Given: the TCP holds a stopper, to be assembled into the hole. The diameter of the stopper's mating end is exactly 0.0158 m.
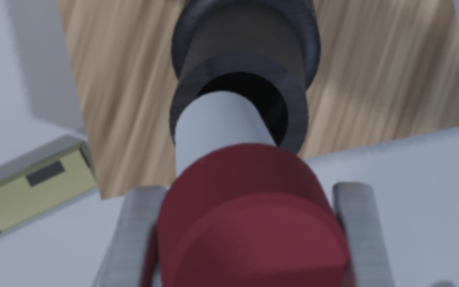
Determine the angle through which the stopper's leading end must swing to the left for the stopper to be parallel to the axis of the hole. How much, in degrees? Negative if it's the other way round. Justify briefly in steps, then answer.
Leading end at x=218, y=132
30 mm back along its center line: x=247, y=236
If it were straight, that would be at x=205, y=217
The difference has a component of 43.9 px to the right
At about 8.02 px/mm, that's 43.9 / 8.02 = 5.5 mm
Its back end leans asin(5.5 / 30) = 11° that way, so its leading end points to the left
So: -11
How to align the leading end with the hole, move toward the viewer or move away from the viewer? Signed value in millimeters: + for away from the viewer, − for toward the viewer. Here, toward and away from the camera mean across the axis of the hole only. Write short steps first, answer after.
Leading end at x=218, y=132, hole at x=239, y=119
Gap along the axis ≈ 10.4 mm
Pushed straight in, it lands at x=222, y=110
Its miss has a component of 7.1 px toward the viewer
Scale that way ≈ 5.79 px/mm
Offset = 7.1 / 5.79 = 1.2 mm
So: +1.2
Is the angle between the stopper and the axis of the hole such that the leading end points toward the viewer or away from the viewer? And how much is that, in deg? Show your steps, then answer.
Leading end at x=218, y=132
30 mm back along its center line: x=247, y=236
If it were straight, that would be at x=205, y=217
The difference has a component of 16.8 px away from the viewer
At about 7.67 px/mm, that's 16.8 / 7.67 = 2.2 mm
Its back end leans asin(2.2 / 30) = 4° that way, so its leading end points toward the viewer
So: 4° toward
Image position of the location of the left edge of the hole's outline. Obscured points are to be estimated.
x=190, y=114
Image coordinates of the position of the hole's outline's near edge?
x=245, y=71
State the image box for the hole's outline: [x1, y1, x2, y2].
[189, 71, 288, 166]
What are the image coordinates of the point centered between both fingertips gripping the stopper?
x=250, y=193
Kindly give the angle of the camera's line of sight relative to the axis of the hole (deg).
19
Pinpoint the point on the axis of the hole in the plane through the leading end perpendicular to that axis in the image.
x=237, y=141
